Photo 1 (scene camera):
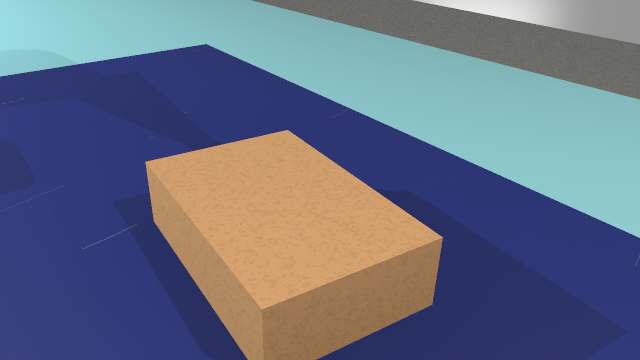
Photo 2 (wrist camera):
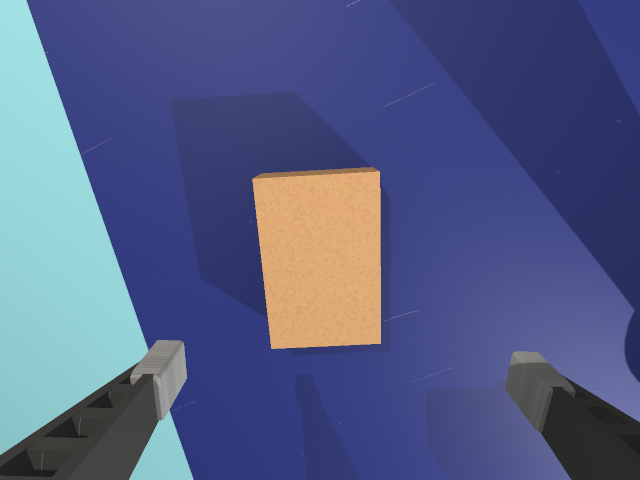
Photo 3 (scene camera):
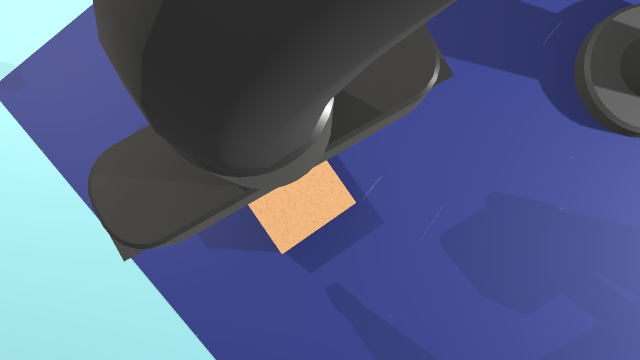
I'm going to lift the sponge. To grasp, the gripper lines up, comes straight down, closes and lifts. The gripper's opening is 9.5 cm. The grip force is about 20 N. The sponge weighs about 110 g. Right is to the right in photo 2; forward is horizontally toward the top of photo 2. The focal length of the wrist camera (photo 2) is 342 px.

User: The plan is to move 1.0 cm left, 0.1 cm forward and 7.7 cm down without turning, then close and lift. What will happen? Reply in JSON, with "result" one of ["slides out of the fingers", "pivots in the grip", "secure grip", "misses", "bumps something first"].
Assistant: {"result": "secure grip"}

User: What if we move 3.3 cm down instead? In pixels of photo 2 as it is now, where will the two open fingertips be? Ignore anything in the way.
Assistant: (218, 307) and (463, 315)
